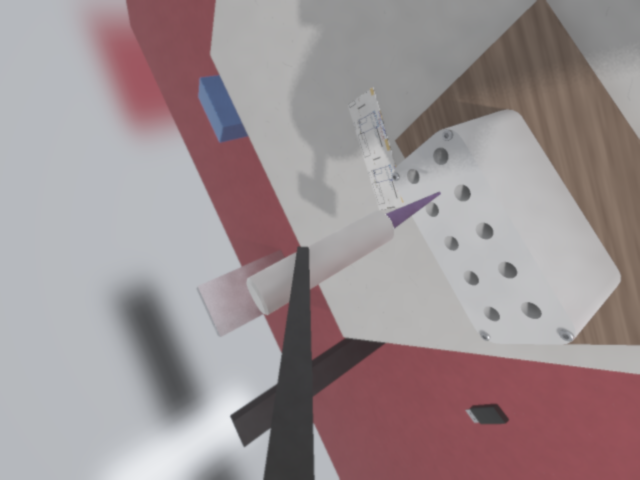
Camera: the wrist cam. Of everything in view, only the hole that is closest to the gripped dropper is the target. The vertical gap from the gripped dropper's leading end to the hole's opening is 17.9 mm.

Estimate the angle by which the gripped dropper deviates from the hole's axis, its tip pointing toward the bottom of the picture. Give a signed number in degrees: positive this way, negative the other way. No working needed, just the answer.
-3
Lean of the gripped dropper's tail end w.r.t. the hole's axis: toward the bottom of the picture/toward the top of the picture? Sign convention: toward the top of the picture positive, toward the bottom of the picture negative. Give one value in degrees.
-3
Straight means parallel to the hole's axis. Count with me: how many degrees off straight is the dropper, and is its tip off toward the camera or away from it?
3 degrees, toward the camera.
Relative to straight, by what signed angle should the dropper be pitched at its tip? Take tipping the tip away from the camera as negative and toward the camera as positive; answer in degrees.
-3°
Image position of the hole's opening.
(462, 193)
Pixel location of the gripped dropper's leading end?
(439, 193)
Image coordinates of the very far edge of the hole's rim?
(455, 196)
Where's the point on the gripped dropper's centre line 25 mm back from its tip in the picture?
(407, 211)
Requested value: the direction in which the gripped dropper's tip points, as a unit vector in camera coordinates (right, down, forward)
[0.81, -0.43, 0.41]
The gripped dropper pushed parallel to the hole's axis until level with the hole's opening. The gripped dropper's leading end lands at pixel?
(459, 183)
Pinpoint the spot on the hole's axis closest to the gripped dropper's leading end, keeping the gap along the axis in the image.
(442, 202)
